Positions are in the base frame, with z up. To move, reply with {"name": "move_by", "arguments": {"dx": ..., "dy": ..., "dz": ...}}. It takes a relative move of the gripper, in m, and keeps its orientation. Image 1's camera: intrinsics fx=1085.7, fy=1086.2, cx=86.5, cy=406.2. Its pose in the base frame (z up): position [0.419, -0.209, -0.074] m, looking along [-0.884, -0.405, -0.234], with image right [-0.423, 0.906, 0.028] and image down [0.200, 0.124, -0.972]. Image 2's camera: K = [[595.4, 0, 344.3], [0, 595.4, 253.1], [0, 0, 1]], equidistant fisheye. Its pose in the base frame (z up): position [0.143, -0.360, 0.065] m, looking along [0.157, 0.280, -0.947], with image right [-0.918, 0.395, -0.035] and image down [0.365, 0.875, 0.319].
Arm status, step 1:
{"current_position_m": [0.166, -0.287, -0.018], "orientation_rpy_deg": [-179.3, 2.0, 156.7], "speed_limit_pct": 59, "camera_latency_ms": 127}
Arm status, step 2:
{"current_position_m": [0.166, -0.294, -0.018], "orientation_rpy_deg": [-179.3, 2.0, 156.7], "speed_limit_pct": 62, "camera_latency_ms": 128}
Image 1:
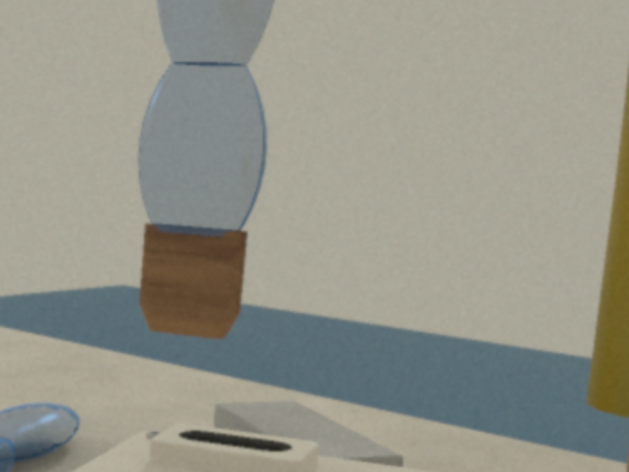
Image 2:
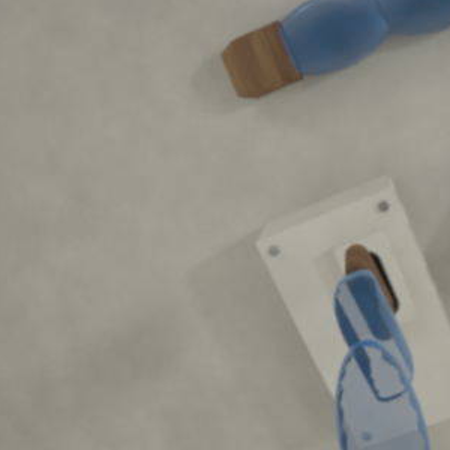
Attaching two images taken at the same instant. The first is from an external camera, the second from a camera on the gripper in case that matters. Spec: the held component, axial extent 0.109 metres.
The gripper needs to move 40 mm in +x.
{"name": "move_by", "arguments": {"dx": 0.040, "dy": 0.000, "dz": 0.000}}
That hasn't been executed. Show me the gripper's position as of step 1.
[0.166, -0.287, -0.018]
